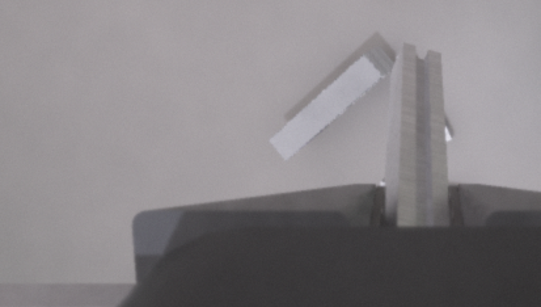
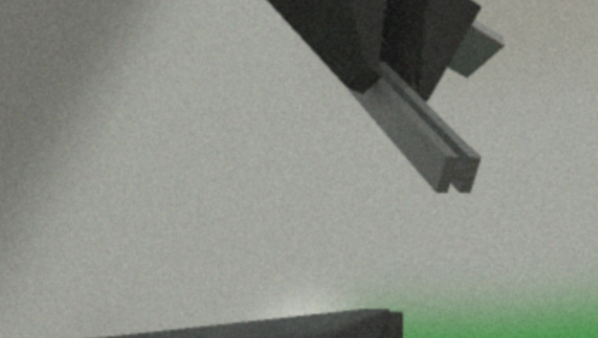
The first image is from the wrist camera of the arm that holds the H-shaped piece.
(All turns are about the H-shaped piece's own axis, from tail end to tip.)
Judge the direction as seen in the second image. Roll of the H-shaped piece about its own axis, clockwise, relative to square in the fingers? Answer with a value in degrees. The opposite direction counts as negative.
-19.4
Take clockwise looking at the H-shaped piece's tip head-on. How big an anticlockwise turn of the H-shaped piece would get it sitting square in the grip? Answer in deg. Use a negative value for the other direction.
-19.4
